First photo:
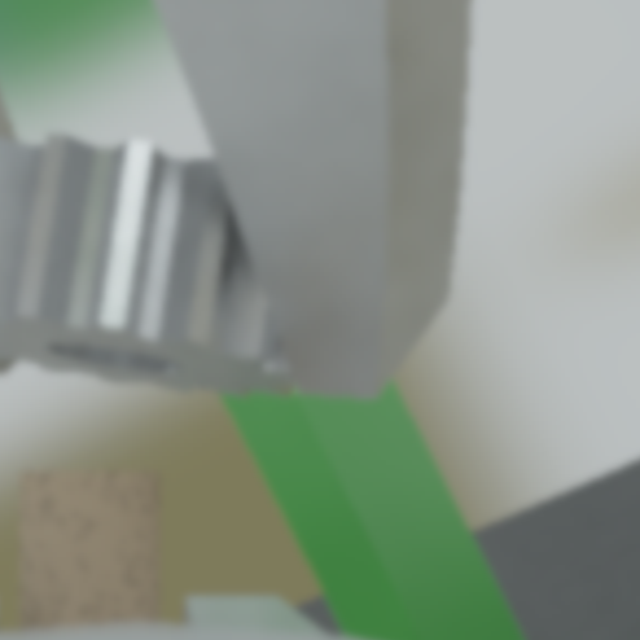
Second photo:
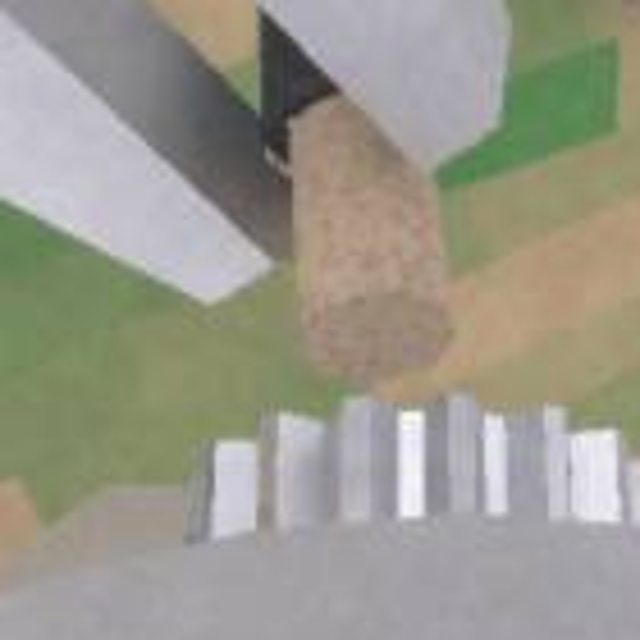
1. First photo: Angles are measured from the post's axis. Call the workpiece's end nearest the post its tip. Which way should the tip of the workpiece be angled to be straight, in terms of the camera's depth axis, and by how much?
Away from the camera, 4.0°

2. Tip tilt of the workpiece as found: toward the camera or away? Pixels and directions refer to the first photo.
As found, the tip is tilted 4.0° toward the camera.

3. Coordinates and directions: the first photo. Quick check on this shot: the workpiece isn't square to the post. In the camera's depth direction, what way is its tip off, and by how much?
Toward the camera, 4.0°

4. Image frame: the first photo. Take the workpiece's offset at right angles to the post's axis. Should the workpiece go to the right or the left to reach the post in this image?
The left

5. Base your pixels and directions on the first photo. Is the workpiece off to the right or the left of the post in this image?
The right

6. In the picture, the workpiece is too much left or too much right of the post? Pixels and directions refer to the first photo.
Too much right

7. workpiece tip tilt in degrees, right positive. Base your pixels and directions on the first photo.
-9.0

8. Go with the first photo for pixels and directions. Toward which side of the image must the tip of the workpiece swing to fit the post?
Right

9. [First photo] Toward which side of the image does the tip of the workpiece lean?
Left

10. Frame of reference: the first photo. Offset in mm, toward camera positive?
-6 mm
